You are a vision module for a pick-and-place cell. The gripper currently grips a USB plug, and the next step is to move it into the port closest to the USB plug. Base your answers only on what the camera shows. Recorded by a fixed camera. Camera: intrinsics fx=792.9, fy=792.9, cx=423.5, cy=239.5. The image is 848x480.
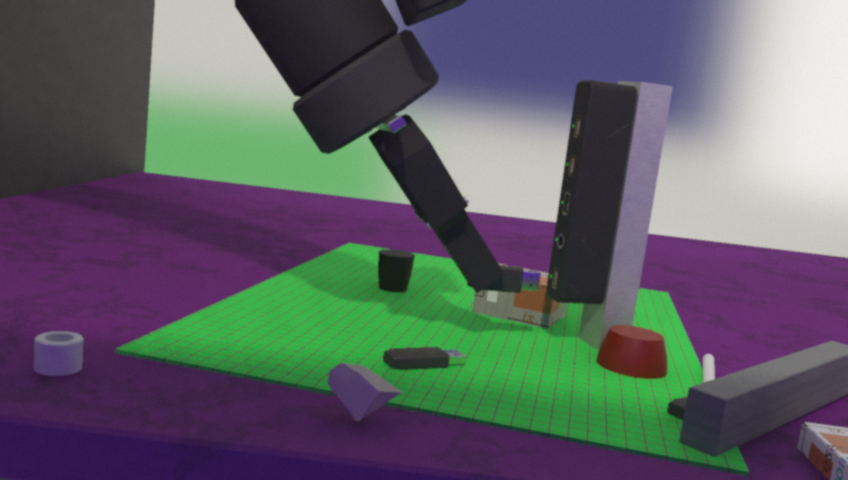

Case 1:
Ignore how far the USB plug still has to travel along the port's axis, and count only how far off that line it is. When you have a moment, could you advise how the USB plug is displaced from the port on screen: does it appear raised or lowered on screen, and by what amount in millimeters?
Lowered, 3 mm
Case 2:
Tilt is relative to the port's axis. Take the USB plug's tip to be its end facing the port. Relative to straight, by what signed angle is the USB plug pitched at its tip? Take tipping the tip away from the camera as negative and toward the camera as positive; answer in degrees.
+9°
